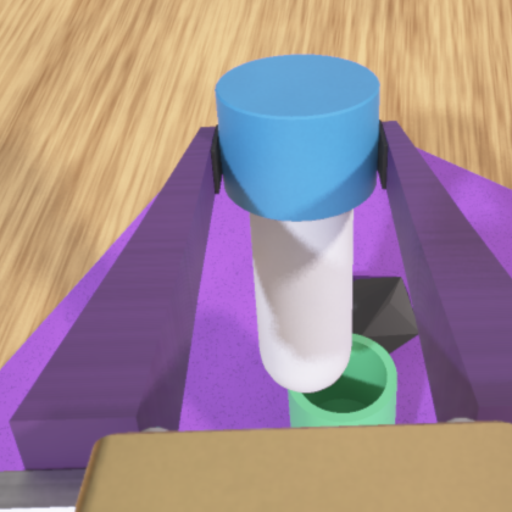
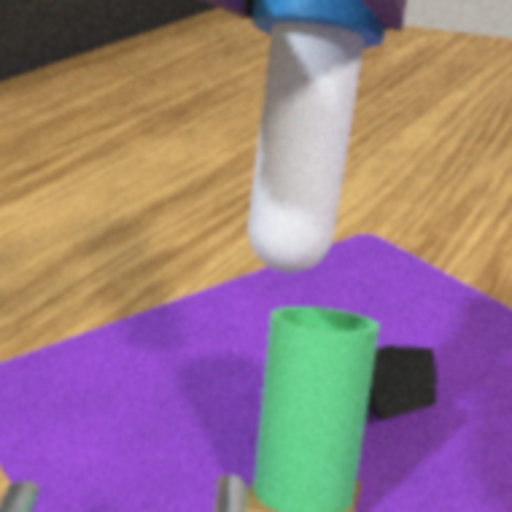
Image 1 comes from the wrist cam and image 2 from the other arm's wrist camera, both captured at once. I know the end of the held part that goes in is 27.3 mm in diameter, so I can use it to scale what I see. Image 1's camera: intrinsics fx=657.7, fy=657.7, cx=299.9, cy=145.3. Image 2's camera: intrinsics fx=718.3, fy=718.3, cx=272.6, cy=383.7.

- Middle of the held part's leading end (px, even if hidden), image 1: x=306, y=376
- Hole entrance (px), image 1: x=341, y=374
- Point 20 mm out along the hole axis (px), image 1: x=340, y=332
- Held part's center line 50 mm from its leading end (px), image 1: x=302, y=243
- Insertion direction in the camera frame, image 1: [0.04, 0.86, 0.51]
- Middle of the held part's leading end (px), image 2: x=284, y=271
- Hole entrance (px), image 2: x=324, y=319
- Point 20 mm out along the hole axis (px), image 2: x=332, y=261
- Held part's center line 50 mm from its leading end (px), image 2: x=307, y=107
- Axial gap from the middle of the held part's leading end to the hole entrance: 16 mm
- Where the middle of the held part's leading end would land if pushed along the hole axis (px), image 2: x=279, y=321
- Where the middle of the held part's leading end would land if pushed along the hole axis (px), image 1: x=308, y=410
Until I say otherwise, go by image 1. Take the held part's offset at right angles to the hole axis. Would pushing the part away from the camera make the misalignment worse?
No
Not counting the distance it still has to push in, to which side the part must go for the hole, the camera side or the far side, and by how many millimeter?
To the far side, 14 mm.
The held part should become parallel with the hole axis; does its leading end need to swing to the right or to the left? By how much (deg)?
Right, 1.0°
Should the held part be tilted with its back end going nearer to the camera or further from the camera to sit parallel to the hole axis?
Nearer
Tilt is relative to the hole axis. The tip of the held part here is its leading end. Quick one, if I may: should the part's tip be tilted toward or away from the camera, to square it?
Away
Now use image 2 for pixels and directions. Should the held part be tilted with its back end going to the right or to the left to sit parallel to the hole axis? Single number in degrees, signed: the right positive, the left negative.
-1.8
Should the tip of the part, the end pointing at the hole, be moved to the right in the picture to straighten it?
Yes
